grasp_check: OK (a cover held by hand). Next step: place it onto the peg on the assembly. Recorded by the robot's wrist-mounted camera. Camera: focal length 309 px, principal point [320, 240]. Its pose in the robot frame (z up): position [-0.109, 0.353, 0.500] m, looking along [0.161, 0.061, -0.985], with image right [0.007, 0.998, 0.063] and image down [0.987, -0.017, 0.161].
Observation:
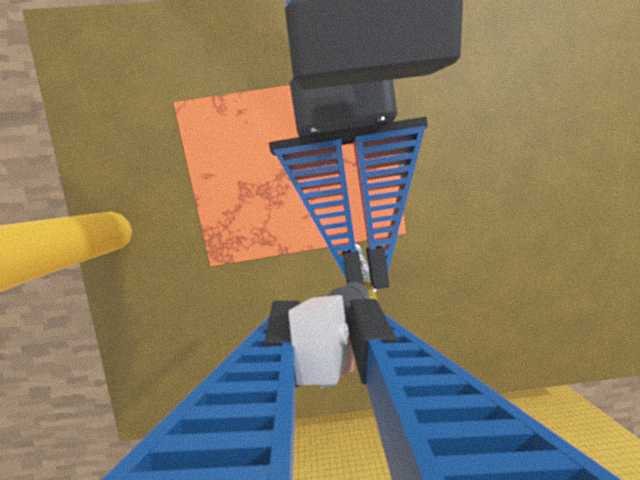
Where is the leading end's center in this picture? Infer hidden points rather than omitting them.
[354, 296]

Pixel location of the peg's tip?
[372, 302]

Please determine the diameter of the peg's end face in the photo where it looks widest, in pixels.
12

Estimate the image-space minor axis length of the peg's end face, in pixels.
11

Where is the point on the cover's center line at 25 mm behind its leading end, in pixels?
[348, 304]

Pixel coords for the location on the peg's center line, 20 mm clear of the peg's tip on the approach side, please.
[378, 318]

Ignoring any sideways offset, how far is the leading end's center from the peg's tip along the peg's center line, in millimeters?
3.7 mm

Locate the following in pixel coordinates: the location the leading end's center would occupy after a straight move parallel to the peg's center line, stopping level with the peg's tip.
[354, 293]

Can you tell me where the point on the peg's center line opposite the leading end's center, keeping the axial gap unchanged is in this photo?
[373, 304]

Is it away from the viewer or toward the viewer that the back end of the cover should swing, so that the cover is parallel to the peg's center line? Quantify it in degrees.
16 degrees away

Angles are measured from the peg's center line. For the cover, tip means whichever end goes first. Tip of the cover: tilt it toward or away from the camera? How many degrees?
Toward, 16°

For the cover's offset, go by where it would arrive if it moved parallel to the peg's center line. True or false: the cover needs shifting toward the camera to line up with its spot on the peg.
False

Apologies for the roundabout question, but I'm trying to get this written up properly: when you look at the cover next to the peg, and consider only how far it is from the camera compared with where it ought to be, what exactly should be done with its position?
Move it farther from the camera

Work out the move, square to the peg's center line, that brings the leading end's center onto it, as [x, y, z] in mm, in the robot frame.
[4.8, 9.4, 0.6]

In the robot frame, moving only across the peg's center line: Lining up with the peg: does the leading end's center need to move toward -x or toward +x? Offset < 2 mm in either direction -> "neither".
+x

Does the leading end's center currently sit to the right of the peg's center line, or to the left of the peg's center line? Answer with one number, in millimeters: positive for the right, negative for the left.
-7.6

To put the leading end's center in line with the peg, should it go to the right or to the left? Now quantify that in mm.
7.6 mm right

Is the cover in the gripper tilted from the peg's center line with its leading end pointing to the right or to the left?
Right

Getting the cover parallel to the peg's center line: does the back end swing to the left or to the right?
Right

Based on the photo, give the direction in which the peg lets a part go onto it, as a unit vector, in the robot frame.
[-0.03, 0.08, -1.00]
